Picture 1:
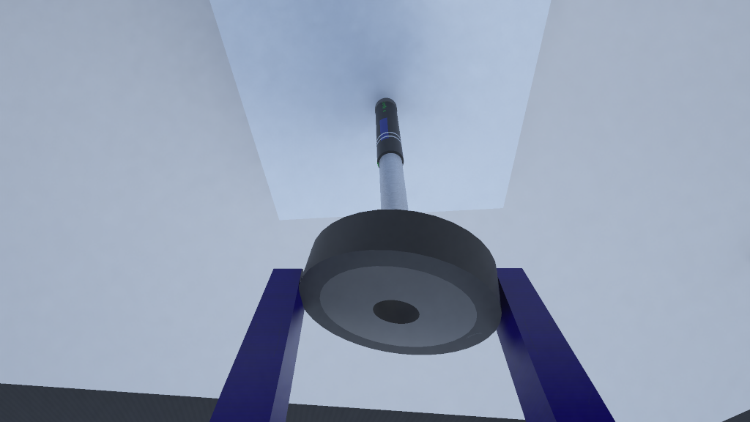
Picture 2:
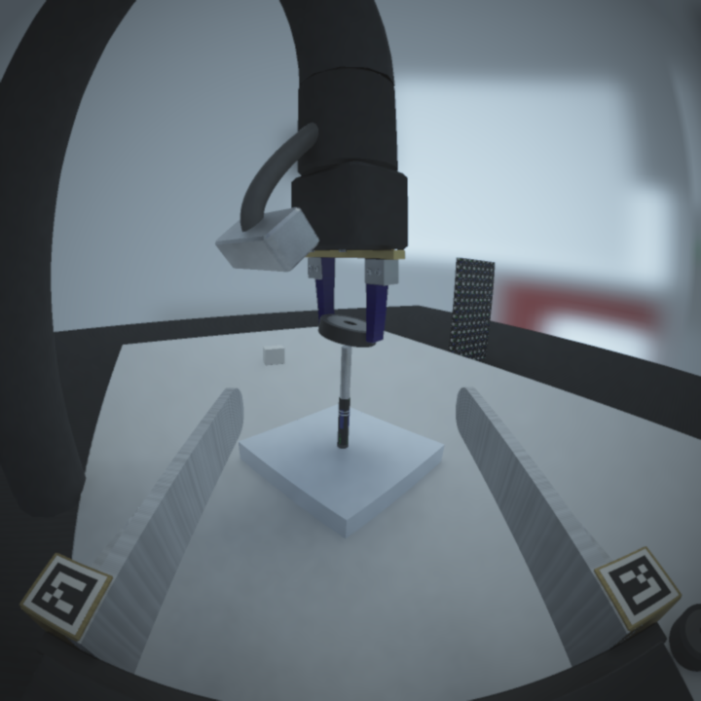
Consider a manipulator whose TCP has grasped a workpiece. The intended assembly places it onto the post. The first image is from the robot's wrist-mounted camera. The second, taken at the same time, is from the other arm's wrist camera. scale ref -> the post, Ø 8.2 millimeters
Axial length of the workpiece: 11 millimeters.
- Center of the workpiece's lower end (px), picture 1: (400, 271)
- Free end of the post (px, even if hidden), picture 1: (398, 248)
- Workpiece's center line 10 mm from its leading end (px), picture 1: (396, 307)
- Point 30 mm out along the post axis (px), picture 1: (407, 356)
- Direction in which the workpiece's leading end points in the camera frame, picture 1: [0.15, -0.71, 0.69]
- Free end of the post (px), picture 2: (346, 346)
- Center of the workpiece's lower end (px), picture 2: (346, 337)
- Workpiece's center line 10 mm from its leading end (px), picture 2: (349, 324)
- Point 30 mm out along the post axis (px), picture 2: (348, 308)
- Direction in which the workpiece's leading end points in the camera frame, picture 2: [-0.21, 0.94, 0.28]
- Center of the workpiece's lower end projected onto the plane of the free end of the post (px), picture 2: (346, 346)
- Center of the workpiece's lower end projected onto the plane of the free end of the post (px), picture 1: (398, 249)

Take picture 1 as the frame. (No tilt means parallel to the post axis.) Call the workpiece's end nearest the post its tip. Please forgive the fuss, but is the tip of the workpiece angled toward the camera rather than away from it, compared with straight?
Yes

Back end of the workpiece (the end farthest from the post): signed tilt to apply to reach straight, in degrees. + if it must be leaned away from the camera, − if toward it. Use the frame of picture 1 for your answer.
-4.5°

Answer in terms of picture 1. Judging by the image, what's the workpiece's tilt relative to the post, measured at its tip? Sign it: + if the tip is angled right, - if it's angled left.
9.8°
